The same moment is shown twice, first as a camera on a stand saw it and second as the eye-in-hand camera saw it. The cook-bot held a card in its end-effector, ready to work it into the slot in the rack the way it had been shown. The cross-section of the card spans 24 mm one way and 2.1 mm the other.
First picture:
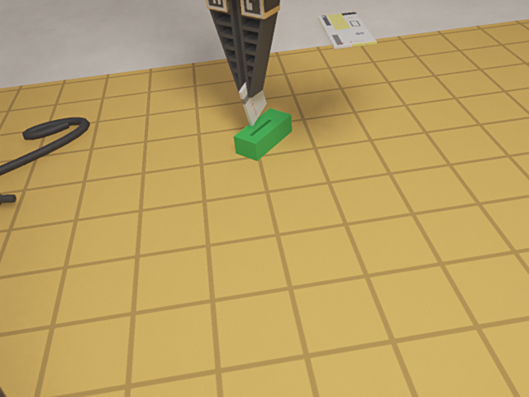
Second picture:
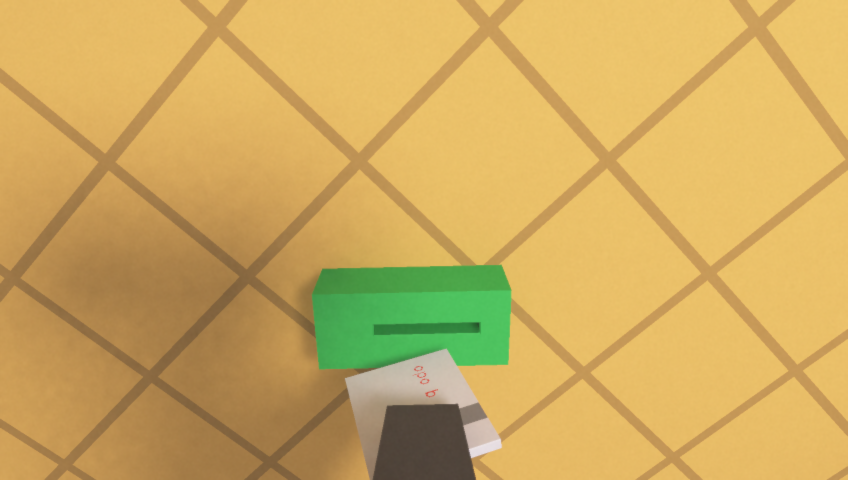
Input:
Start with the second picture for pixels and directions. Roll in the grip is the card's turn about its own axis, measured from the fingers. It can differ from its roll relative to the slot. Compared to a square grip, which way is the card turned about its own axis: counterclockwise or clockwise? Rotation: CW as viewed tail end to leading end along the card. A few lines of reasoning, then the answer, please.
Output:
Across its leading end, its midline runs from (345, 381) to (446, 351)
Square in the fingers, that would run from (344, 375) to (447, 358)
So it's rolled about 8° counterclockwise
So: Counterclockwise
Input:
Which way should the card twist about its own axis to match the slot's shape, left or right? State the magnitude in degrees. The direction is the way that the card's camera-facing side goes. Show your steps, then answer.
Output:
Across its leading end, its midline runs from (345, 381) to (446, 351)
Matched to the slot, that would run from (344, 375) to (447, 358)
So it's rolled about 8° left
So: Right, 8°
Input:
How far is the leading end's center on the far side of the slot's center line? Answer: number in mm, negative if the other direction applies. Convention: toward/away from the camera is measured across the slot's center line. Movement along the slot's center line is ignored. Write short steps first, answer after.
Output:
The second picture: leading end at (397, 366), slot at (426, 329)
The first picture: leading end at (258, 114), slot at (260, 127)
Let g be the gap along the axis, d the offset away from the second picture's camera, and s the offset to the right in the second picture
s ≈ -6.7 mm
In the second picture it looks 8.1 mm out along the axis: 0.49 g + 0.87 d + 0.05 s = 8.1
In the first picture it looks 9.2 mm out along the axis: 0.85 g + 0.34 d - 0.4 s = 9.2
Solving: g = 4.9 mm, d = 6.9 mm
So: +6.9
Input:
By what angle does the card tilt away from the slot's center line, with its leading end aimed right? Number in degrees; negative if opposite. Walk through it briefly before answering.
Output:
Leading end at (397, 366)
10 mm back along its center line: (407, 392)
If it were straight, that would be at (395, 393)
The difference has a component of 12.0 px right
At about 4.73 px/mm, that's 12.0 / 4.73 = 2.5 mm
Its tail end leans asin(2.5 / 10) = 14° that way, so its leading end points left
So: -14
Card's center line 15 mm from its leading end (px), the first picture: (253, 99)
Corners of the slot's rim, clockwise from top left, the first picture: (249, 134), (269, 118), (272, 119), (252, 135)
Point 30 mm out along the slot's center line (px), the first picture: (257, 89)
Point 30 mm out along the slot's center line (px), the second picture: (430, 412)
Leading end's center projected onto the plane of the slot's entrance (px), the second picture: (397, 354)
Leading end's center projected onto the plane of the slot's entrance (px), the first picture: (259, 120)
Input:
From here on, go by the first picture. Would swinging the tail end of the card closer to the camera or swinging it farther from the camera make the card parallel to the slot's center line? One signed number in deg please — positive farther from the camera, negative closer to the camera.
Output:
+11
